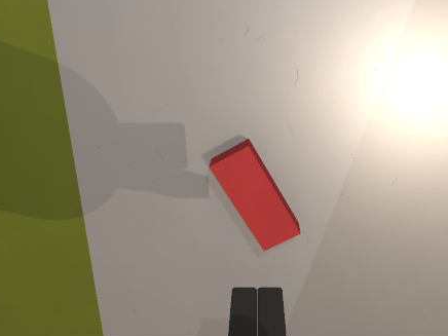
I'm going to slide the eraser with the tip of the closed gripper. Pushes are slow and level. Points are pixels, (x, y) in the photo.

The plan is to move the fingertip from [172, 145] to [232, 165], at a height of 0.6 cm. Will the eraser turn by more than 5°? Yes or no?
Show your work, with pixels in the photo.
In the photo, it goes mostly right.
The center of mass is at [256, 196].
The push's line passes above the center of mass.
Pushing right, above the center of mass, turns it clockwise.
Answer: Yes
